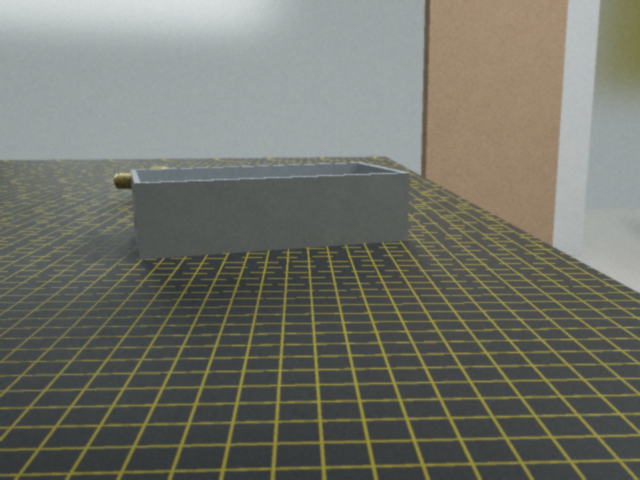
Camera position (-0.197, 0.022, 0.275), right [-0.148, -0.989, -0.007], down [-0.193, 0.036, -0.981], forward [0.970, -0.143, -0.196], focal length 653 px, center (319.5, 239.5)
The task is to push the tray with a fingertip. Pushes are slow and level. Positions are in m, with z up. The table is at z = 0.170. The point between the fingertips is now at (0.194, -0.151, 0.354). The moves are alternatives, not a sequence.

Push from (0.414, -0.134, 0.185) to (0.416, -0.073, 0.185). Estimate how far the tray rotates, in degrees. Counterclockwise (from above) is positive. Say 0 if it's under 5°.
12

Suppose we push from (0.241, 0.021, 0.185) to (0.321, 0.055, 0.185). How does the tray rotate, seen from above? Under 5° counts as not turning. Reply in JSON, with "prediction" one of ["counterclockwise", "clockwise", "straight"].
{"prediction": "clockwise"}

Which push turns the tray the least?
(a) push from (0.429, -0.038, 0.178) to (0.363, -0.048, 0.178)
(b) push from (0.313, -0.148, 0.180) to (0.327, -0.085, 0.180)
(b)

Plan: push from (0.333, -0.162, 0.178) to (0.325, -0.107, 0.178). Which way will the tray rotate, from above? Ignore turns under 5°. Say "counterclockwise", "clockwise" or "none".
none

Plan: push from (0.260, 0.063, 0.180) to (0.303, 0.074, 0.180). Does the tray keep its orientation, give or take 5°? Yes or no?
No

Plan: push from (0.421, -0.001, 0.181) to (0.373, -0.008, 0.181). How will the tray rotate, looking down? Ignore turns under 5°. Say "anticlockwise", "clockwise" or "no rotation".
no rotation

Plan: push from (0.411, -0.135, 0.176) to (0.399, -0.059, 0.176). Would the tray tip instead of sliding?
No.

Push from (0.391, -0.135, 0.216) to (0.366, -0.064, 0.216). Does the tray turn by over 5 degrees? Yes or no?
No

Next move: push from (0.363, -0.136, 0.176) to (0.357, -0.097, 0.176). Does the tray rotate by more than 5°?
No
